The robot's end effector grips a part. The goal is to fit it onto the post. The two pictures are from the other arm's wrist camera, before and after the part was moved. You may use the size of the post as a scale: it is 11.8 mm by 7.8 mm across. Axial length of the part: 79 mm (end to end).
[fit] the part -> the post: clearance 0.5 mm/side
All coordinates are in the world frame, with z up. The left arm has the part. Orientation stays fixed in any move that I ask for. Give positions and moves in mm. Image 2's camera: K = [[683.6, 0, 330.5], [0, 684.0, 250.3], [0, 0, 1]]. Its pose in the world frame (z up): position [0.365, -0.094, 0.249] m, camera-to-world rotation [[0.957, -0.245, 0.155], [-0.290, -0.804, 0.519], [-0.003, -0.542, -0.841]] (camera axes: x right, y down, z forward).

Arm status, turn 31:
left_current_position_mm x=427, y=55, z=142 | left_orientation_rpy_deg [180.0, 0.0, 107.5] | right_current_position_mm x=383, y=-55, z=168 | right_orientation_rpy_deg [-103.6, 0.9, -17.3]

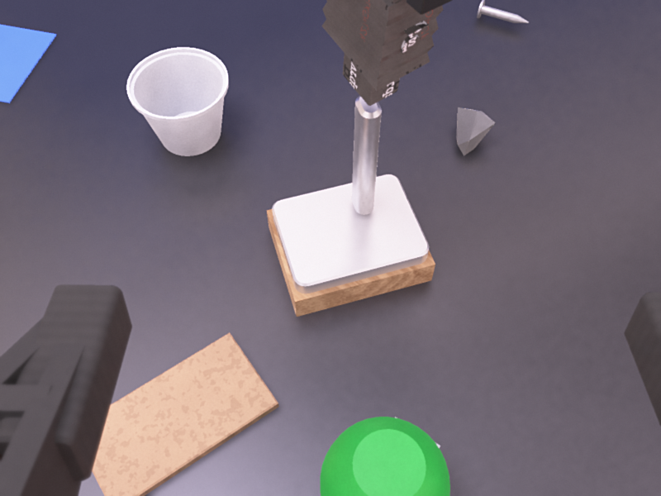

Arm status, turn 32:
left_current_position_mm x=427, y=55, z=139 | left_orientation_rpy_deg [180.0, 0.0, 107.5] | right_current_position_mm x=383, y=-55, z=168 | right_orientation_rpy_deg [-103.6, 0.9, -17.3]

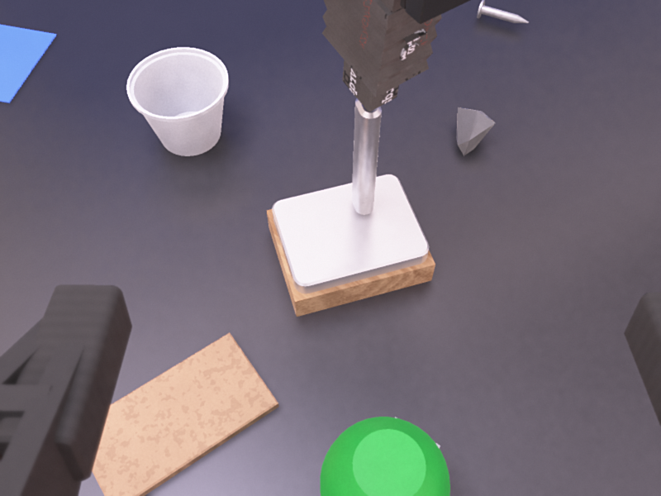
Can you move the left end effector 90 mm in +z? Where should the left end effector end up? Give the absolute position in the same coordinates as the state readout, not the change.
x=427, y=55, z=229

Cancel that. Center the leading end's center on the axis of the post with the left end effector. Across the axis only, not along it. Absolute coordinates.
x=427, y=55, z=139
